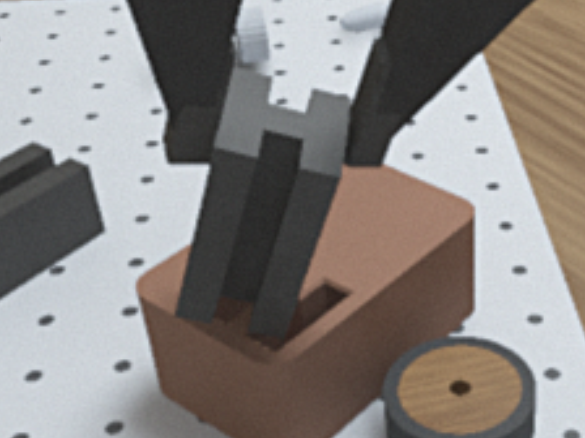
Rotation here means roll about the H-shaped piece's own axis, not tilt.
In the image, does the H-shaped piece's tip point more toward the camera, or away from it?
away
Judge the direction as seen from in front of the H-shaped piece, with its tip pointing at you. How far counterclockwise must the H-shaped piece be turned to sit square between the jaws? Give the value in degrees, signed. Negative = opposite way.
-19
